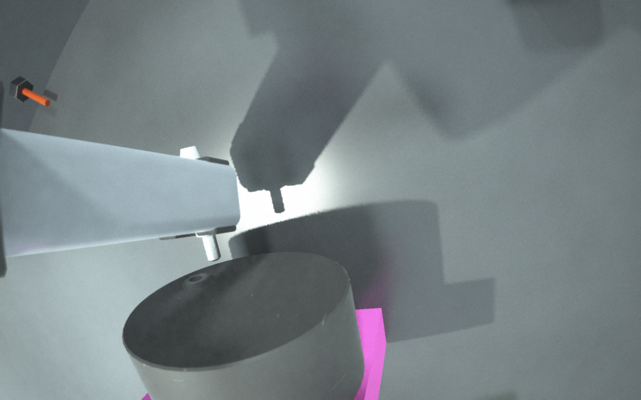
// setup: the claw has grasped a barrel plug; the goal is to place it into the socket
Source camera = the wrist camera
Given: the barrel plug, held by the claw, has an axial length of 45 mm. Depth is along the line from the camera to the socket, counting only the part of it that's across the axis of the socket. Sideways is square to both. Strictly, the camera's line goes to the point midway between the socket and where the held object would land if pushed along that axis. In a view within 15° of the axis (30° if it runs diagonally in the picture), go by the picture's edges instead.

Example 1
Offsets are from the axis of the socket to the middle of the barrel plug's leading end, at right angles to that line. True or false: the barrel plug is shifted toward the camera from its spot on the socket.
True
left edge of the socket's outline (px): (189, 280)
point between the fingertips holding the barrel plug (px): (203, 199)
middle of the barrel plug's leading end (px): (214, 259)
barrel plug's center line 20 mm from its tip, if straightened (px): (201, 211)
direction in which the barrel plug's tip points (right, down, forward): [0.18, 0.96, 0.19]
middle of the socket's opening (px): (195, 278)
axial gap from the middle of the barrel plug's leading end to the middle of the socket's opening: 7.8 mm
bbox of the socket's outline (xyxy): [189, 275, 202, 281]
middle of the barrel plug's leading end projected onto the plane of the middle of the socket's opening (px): (220, 277)
